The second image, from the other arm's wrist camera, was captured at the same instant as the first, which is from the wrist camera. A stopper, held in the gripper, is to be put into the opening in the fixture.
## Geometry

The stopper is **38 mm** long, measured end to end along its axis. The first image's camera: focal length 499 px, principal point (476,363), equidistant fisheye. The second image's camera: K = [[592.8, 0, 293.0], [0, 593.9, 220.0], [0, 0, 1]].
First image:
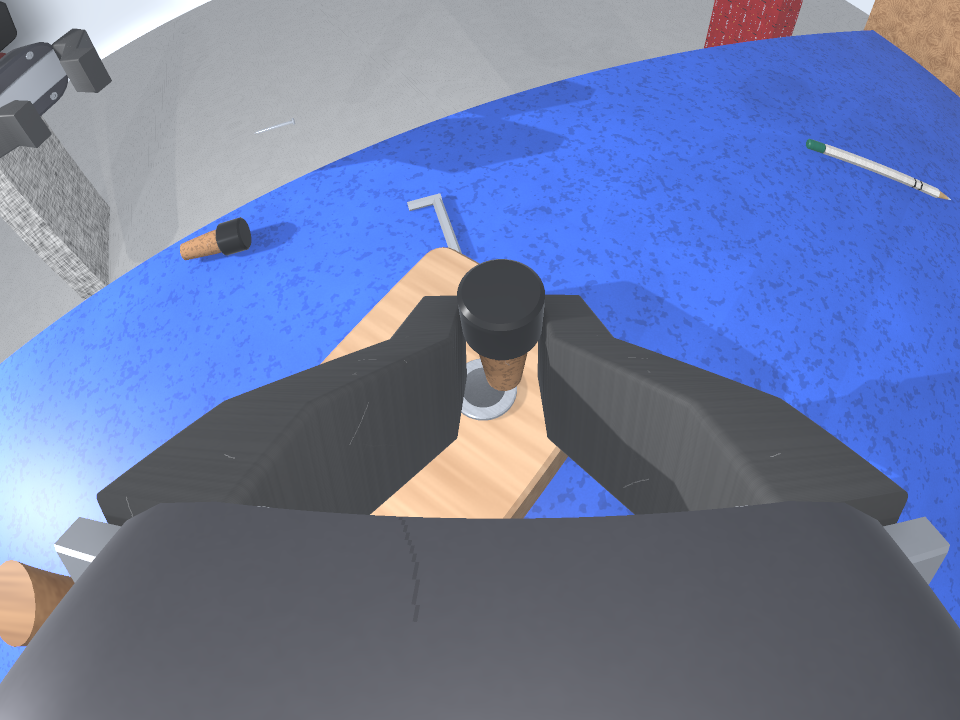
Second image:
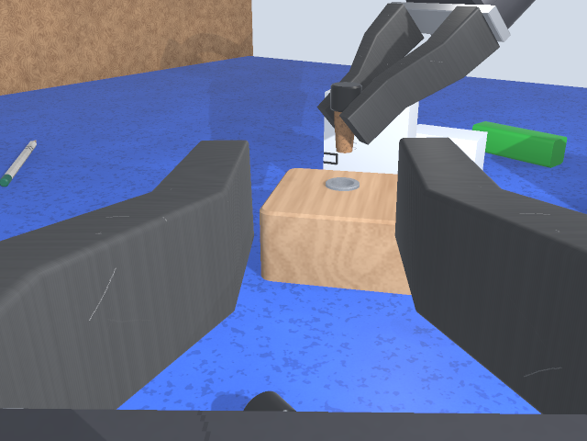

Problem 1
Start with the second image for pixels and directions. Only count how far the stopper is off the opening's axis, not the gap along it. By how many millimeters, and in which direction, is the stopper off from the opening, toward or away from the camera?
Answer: 7.4 mm away from the camera
